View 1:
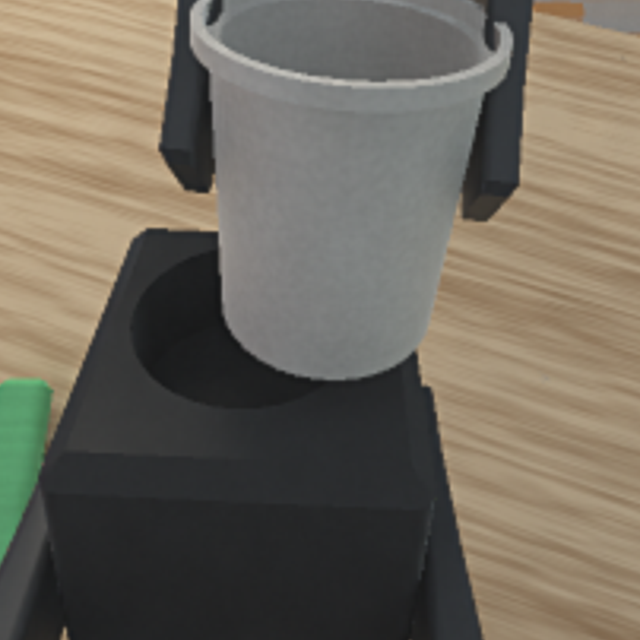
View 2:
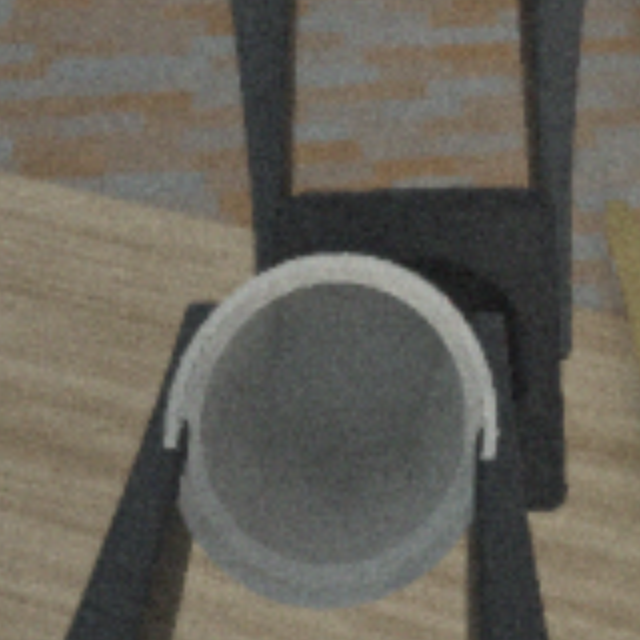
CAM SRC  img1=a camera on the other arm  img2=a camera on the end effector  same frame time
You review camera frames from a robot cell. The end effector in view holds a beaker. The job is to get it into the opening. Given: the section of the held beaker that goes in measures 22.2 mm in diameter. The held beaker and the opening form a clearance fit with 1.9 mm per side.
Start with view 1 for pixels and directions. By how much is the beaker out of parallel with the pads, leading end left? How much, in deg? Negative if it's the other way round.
0
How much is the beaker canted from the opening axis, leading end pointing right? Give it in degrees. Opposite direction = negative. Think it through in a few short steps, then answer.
Leading end at [326, 298]
30 mm back along its center line: [349, 38]
If it were straight, that would be at [344, 37]
The difference has a component of 5.4 px right
At about 11.19 px/mm, that's 5.4 / 11.19 = 0.5 mm
Its back end leans asin(0.5 / 30) = 1° that way, so its leading end points left
Final answer: -1
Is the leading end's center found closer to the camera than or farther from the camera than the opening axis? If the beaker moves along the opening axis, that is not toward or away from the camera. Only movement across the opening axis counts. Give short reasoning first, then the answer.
Leading end at [326, 298], opening at [247, 316]
Gap along the axis ≈ 5.6 mm
Pushed straight in, it lands at [324, 337]
Its miss has a component of 19.8 px closer to the camera
Scale that way ≈ 6.38 px/mm
Offset = 19.8 / 6.38 = 3.1 mm
Final answer: closer
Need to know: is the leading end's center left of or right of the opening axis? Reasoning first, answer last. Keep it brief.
Leading end at [326, 298], opening at [247, 316]
Gap along the axis ≈ 5.6 mm
Pushed straight in, it lands at [324, 337]
Its miss has a component of 77.1 px right
Scale that way ≈ 8.9 px/mm
Offset = 77.1 / 8.9 = 8.7 mm
Final answer: right
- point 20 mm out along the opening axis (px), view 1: [248, 166]
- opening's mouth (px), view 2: [427, 366]
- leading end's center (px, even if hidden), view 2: [354, 353]
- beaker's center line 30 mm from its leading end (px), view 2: [334, 420]
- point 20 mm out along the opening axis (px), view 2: [434, 406]
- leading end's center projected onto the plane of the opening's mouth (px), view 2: [356, 345]
